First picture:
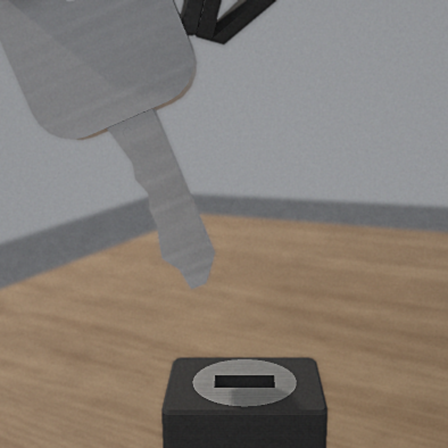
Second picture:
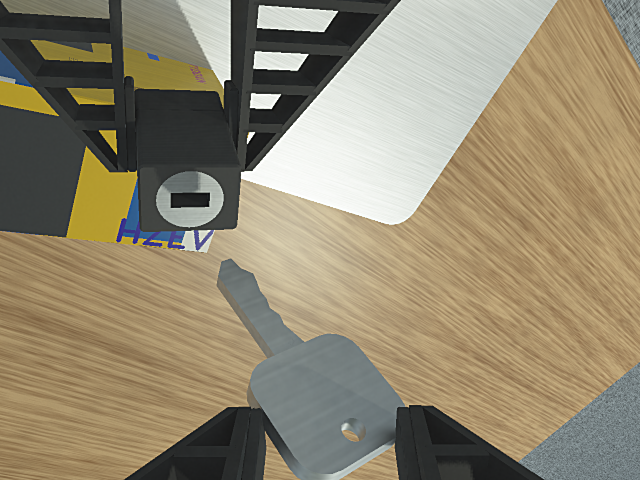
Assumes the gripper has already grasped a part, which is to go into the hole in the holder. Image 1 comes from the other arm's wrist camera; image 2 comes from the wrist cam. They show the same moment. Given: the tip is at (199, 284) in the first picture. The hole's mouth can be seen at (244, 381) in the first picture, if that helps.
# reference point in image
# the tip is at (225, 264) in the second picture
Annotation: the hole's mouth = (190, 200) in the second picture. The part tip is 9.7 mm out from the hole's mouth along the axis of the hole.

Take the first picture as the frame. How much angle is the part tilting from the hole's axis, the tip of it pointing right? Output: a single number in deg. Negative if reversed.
22
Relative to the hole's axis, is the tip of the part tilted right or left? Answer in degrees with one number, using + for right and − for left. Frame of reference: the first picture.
22
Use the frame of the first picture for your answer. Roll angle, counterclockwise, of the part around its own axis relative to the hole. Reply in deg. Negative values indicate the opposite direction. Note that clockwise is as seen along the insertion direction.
-1
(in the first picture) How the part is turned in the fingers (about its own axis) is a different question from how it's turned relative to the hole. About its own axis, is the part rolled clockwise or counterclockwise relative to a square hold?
Clockwise
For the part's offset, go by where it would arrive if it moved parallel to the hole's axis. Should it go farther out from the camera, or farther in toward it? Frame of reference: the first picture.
Farther in toward the camera, 8.8 mm.
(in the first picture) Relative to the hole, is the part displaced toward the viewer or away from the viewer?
Away from the viewer
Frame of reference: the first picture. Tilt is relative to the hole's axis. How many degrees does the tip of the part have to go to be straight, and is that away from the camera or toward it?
10°, away from the camera
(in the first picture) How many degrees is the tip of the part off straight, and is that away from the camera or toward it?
10°, toward the camera
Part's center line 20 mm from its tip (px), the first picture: (139, 141)
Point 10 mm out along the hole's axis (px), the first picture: (244, 305)
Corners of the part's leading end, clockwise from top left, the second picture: (221, 261), (230, 258), (228, 268), (219, 271)
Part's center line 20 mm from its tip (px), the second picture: (281, 341)
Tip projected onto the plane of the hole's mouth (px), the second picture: (218, 235)
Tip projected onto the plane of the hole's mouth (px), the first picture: (201, 352)
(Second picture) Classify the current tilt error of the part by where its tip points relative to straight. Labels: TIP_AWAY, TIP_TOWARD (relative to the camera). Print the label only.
TIP_TOWARD
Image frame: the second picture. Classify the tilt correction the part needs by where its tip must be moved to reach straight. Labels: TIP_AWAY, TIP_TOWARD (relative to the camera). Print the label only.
TIP_AWAY
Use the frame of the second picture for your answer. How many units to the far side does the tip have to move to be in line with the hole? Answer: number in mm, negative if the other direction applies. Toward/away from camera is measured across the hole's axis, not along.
-9.5
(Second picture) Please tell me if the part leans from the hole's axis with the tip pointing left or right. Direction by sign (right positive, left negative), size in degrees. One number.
-20
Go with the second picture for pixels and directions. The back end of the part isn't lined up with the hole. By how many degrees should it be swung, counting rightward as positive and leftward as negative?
-20°
